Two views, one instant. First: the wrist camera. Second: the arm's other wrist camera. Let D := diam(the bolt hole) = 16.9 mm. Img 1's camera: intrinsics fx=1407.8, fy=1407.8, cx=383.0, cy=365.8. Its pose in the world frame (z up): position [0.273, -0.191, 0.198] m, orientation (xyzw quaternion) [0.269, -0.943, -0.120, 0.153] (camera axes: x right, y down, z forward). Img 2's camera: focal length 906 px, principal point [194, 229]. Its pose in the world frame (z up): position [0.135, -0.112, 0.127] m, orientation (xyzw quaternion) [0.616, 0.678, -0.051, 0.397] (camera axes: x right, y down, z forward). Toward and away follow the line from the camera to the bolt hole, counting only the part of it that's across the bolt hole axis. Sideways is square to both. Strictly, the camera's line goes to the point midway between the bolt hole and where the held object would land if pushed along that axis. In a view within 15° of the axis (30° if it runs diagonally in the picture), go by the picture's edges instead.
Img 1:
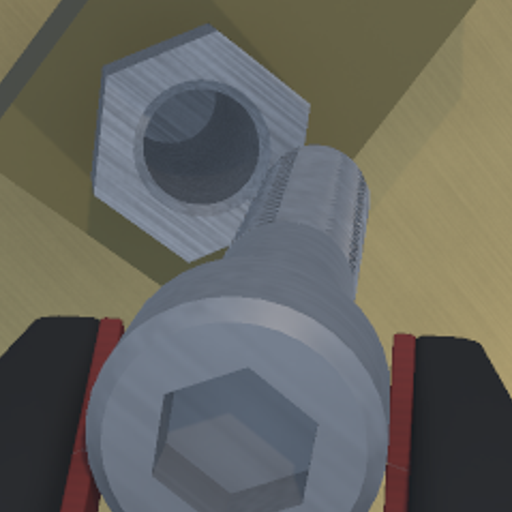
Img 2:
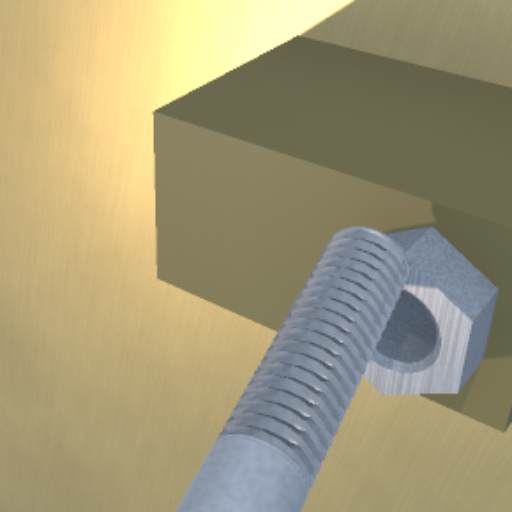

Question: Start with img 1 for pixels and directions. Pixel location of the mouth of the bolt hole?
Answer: [202, 149]
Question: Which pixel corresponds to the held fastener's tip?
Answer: [315, 196]
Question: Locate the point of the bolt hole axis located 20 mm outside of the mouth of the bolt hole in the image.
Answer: [219, 174]
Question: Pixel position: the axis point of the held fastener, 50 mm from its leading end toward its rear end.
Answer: [285, 290]
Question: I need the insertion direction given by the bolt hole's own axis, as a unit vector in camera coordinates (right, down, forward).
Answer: [-0.22, -0.31, 0.92]
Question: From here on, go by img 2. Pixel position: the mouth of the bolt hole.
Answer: [392, 328]
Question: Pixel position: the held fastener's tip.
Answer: [368, 258]
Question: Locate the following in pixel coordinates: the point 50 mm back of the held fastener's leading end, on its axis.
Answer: [256, 476]
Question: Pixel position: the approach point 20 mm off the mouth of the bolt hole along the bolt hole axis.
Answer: [341, 384]
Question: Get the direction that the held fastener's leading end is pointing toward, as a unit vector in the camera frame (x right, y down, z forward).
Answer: [0.45, -0.62, 0.64]
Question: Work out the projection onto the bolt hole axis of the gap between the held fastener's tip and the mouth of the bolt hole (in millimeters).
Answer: 4.2 mm
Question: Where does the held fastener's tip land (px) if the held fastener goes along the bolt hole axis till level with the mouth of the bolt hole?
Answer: [379, 248]
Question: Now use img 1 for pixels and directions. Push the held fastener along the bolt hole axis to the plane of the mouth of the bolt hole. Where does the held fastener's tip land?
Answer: [310, 191]
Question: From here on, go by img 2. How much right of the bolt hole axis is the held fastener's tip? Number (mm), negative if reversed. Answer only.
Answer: -12.0
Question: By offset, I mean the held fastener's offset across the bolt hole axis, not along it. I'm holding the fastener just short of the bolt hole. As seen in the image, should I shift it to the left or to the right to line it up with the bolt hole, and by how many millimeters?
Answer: To the right, 12.0 mm
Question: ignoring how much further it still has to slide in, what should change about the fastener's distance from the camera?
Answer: make it farther
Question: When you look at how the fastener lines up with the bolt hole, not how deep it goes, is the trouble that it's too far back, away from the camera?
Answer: No
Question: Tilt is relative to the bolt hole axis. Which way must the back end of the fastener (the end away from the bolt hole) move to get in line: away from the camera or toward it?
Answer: Toward it
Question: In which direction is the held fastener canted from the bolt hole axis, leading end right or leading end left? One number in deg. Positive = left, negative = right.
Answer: 13
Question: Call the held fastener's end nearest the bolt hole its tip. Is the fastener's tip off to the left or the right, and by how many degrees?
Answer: The left, 13°
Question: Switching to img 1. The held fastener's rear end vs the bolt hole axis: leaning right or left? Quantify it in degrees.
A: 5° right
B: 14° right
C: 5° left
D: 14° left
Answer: D
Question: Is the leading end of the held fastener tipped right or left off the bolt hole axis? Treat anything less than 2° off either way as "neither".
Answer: right
